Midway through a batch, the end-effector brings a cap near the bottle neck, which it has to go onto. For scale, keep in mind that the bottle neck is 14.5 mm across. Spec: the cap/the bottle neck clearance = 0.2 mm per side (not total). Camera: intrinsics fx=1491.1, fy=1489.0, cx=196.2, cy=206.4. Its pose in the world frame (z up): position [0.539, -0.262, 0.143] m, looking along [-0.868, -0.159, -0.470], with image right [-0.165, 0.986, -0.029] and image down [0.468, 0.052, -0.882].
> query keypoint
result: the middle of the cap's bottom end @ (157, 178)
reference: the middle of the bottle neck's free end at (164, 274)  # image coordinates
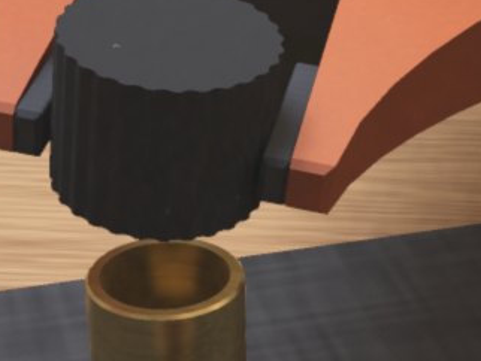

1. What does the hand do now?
Swing the cap's rear end 6° to the left and 7° further from the camera, pivoting on its leading end. Shift the cap 1.1 mm further from the camera. Then guide it straight on.
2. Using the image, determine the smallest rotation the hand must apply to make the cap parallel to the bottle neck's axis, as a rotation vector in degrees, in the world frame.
[8, -5, 0]
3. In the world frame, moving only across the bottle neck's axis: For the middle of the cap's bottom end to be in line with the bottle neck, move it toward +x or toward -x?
-x
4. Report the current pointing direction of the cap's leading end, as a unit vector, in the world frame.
[-0.09, -0.13, -0.99]
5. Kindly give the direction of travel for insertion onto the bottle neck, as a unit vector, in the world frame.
[0.00, 0.00, -1.00]
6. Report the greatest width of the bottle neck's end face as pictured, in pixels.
160 px
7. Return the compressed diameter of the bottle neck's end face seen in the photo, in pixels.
82 px
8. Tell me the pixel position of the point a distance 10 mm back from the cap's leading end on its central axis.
(166, 77)
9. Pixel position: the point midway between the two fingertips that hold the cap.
(148, 159)
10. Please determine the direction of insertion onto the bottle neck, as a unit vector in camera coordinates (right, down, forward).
[0.03, 0.88, 0.47]
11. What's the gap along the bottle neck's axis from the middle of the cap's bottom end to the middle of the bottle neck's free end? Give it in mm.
10.3 mm
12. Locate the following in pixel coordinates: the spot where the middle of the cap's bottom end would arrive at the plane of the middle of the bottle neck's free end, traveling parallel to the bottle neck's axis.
(162, 280)
